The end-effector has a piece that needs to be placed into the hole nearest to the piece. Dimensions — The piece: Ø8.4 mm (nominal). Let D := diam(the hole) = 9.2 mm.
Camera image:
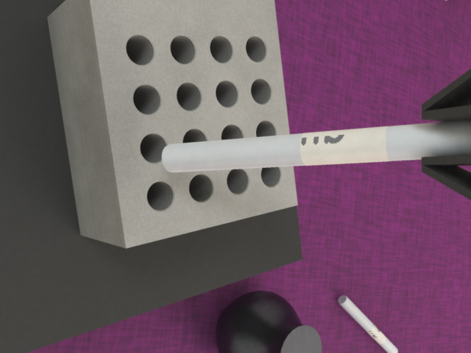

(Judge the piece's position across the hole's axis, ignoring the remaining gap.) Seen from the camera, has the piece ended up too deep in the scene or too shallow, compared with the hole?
Too shallow

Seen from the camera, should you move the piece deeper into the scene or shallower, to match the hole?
Deeper

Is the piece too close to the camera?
Yes.

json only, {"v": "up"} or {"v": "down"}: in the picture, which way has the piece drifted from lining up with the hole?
{"v": "down"}

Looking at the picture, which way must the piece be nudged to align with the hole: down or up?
Up

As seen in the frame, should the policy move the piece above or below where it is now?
Above

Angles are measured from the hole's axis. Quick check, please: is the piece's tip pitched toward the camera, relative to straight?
Yes

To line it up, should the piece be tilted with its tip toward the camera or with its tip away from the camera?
Tilt it 29° with its tip away from the camera.
